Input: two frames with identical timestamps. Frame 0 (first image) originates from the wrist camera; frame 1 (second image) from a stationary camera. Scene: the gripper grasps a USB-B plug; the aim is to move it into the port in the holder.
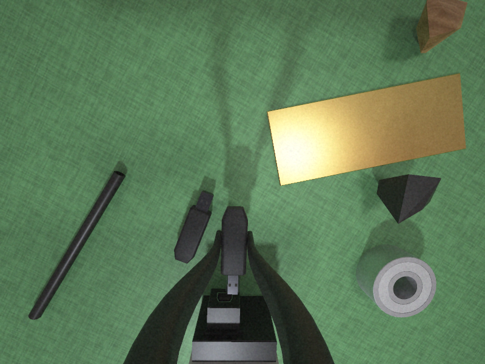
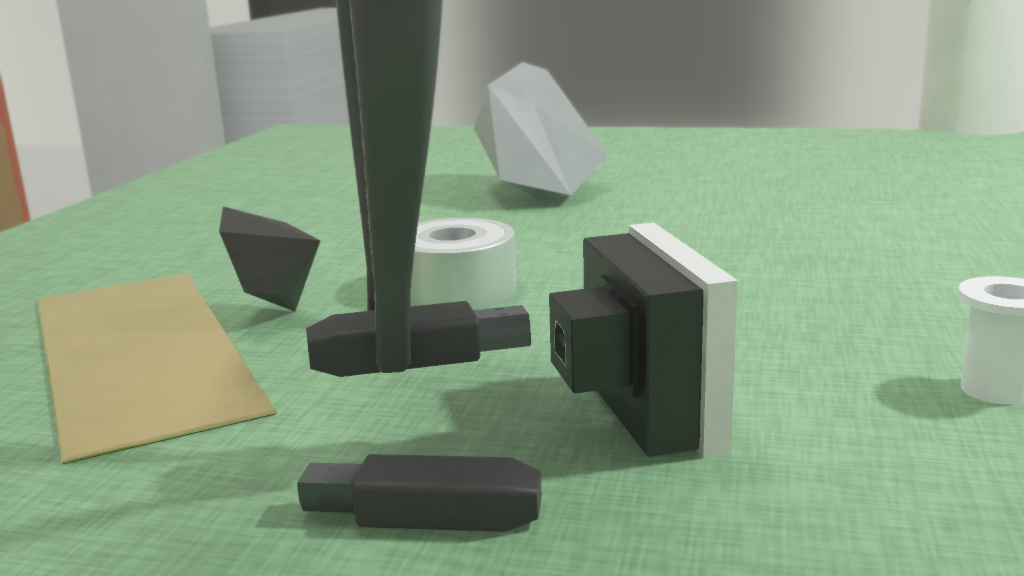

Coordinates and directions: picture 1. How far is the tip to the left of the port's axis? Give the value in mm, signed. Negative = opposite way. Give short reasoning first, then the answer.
Tip at [232, 290], port at [224, 297]
Gap along the axis ≈ 6.4 mm
Pushed straight in, it lands at [232, 301]
Its miss has a component of 7.8 px to the right
Scale that way ≈ 1.73 px/mm
Offset = 7.8 / 1.73 = 4.5 mm
So: -4.5
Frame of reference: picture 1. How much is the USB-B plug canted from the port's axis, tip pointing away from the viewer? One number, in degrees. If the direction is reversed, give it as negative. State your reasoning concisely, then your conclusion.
If it were straight, the USB-B plug would be seen about 57° from end-on
It's seen about 56° from end-on
Its rear end leans 57 - 56 = 1° toward the viewer, so its tip points away from the viewer
So: 1
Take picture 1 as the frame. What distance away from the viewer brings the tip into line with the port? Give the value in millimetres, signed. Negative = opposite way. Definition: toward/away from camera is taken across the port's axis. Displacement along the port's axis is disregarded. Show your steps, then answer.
Picture 1: tip at [232, 290], port at [224, 297]
Picture 2: tip at [526, 324], port at [560, 342]
Let g be the gap along the axis, d the offset away from picture 1's camera, and s the offset to the right in picture 1
s ≈ 4.5 mm
In picture 1 it looks 3.2 mm out along the axis: 0.82 g + 0.57 d - 0.01 s = 3.2
In picture 2 it looks -4.9 mm across the axis (down is positive): 0.93 d - 0.38 s = -4.9
Solving: g = 6.3 mm, d = -3.4 mm
So: 3.4
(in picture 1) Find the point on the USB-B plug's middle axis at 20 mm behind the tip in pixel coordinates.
[233, 257]
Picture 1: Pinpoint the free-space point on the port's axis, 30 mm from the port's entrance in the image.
[225, 247]
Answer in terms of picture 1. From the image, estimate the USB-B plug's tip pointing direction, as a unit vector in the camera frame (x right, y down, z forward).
[-0.03, 0.99, 0.12]
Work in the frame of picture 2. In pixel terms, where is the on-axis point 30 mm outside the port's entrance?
[426, 359]
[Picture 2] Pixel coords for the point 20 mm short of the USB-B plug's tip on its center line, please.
[438, 334]
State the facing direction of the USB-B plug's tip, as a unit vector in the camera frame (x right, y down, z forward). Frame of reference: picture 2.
[0.97, -0.10, 0.21]
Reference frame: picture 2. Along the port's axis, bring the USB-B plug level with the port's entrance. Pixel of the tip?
[554, 320]
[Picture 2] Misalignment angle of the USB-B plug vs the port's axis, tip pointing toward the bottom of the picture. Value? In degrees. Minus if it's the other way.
1
